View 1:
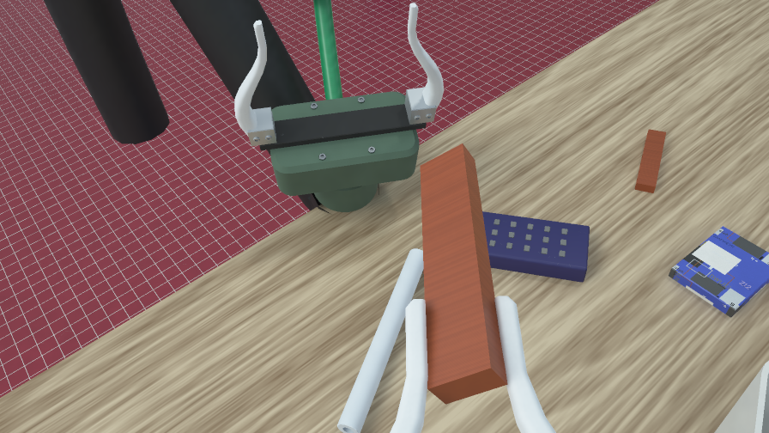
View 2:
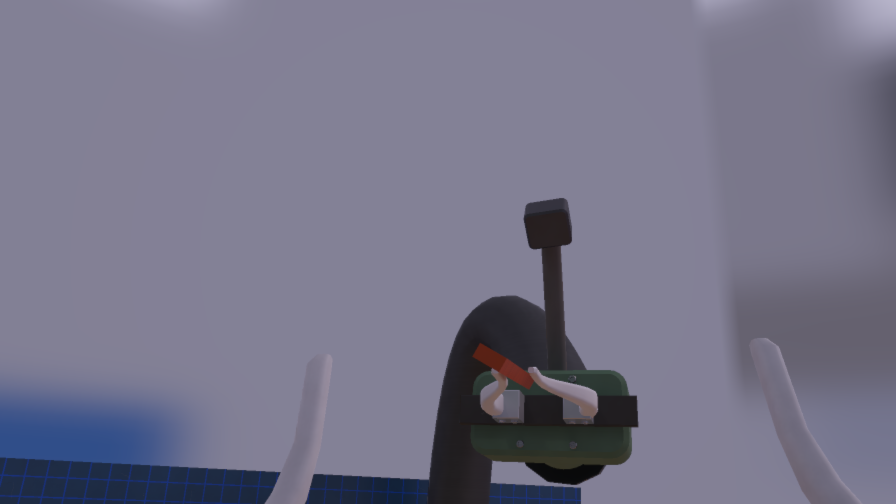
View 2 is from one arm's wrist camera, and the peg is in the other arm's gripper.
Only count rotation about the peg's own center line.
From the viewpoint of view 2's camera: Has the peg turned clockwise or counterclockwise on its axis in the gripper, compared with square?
Clockwise

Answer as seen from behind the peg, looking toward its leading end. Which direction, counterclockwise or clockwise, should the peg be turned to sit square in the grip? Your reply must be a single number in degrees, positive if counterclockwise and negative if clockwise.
-30

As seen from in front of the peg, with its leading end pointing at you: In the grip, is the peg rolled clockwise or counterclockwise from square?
Clockwise

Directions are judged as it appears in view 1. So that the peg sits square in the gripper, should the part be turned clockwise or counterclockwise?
Clockwise
